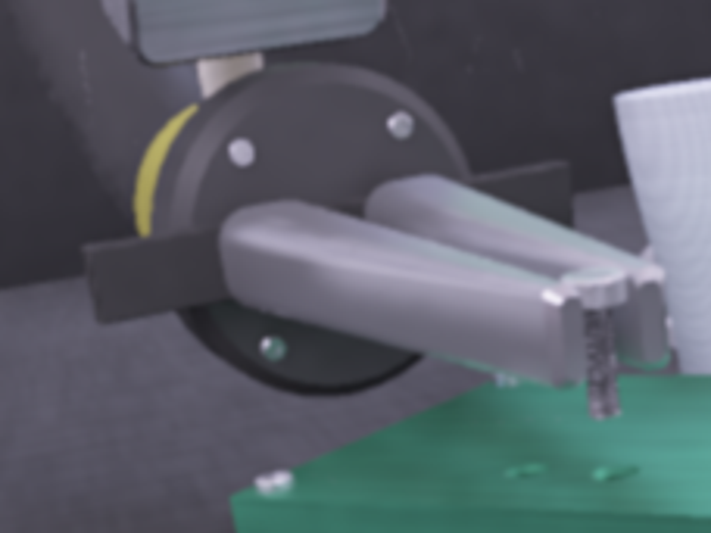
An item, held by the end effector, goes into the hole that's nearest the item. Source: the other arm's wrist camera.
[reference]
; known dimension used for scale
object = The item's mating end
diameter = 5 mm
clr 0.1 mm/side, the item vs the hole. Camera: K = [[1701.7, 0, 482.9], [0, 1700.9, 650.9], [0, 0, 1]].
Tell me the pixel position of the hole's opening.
[615, 472]
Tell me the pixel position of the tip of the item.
[604, 415]
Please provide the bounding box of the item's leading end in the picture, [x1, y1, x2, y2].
[588, 410, 620, 419]
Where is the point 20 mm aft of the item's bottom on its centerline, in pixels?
[592, 281]
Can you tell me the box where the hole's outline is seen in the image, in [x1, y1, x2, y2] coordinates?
[598, 467, 632, 477]
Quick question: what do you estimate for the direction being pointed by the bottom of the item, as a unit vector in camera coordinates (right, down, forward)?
[0.11, 0.91, 0.39]
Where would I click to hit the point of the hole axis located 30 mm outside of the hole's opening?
[593, 277]
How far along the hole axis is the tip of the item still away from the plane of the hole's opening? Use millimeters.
10.1 mm
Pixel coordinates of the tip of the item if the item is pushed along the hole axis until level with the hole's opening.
[612, 480]
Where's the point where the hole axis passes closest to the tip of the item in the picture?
[608, 408]
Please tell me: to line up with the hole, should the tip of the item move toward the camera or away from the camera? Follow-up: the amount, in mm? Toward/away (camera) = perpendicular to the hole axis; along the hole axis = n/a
Away, 4.3 mm
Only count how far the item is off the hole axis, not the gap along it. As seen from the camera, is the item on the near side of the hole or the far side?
near
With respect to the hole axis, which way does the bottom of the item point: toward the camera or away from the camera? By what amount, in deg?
Away, 3°
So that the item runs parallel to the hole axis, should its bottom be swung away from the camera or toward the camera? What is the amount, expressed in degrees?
Toward, 3°
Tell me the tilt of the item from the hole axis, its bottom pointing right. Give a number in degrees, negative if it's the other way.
-1
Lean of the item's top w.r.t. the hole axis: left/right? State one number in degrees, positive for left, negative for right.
-1
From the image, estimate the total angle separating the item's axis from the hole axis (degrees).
3°
